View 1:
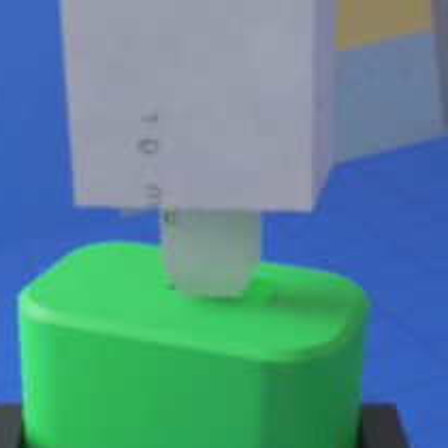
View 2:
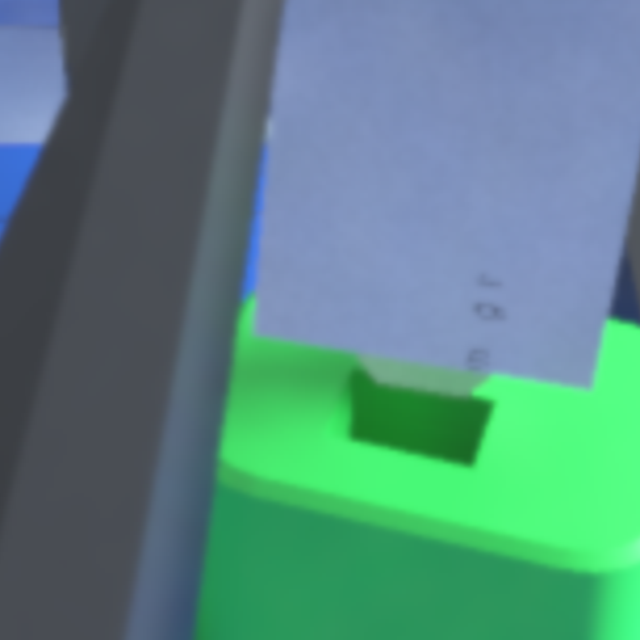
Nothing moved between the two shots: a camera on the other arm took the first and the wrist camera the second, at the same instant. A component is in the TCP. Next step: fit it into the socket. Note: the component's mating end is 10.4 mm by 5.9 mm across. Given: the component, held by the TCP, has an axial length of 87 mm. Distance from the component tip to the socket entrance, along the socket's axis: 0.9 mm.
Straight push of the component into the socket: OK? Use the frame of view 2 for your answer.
No. Tilt the component's back end 3° left and 4° away from the camera, pivoting on its tip. Twist it 8° clockwise, as seen from its back end. Move the component 0.0009 m left and 0.0042 m toward the camera. Then push it straight in.
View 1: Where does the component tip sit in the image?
(213, 290)
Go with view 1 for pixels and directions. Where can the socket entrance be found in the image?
(223, 284)
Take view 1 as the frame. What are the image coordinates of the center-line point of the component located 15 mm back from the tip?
(210, 160)
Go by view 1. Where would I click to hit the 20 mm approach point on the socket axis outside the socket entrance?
(229, 116)
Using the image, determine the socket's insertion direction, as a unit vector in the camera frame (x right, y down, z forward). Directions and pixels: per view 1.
[-0.02, 0.87, 0.49]
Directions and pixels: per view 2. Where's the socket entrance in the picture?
(411, 417)
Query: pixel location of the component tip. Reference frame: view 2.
(425, 370)
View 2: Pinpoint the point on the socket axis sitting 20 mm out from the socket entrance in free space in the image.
(422, 216)
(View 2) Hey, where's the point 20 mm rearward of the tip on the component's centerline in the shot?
(452, 184)
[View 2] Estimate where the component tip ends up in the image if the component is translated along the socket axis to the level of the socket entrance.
(424, 378)
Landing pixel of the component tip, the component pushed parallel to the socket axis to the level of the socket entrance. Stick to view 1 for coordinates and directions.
(213, 297)
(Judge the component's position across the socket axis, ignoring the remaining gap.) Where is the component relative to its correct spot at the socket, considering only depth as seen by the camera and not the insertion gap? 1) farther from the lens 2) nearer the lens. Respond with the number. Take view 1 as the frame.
2
